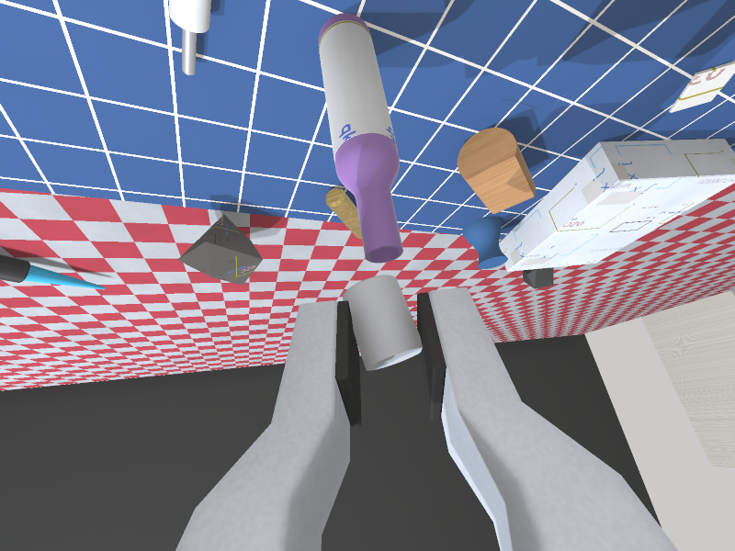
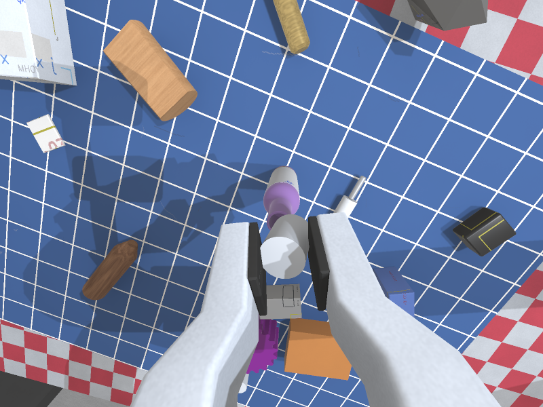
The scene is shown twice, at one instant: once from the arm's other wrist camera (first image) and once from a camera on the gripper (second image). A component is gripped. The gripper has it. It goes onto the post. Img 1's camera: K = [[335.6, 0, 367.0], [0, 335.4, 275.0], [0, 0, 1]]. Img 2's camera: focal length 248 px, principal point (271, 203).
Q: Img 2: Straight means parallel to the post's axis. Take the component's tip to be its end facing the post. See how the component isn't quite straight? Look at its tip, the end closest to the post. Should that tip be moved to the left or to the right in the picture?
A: Left

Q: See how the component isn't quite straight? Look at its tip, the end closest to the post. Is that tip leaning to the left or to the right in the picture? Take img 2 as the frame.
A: Right

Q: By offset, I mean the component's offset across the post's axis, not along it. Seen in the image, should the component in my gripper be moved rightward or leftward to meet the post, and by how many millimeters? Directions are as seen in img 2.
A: Leftward, 5 mm

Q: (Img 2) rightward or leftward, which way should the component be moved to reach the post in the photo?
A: leftward

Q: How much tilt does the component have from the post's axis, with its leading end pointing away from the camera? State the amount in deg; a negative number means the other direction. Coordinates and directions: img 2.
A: -2
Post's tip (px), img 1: (384, 254)
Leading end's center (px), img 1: (369, 288)
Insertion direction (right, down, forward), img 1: [-0.15, -0.91, 0.38]
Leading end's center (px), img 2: (292, 232)
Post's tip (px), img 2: (279, 222)
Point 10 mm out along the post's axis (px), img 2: (278, 233)
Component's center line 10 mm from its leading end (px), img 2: (287, 245)
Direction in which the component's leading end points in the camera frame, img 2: [0.25, -0.32, 0.91]
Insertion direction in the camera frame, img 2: [0.07, -0.30, 0.95]
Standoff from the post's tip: 9 mm
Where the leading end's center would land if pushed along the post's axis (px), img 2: (292, 223)
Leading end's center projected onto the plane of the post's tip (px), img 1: (364, 257)

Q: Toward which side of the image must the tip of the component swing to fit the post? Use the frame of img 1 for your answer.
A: Right

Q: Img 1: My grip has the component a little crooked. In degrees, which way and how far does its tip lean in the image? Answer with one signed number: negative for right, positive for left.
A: 10°

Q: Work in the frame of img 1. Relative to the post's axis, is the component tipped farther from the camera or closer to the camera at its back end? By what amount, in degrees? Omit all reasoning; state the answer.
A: 0°

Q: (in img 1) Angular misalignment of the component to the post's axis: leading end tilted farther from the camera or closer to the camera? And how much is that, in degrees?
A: 0°
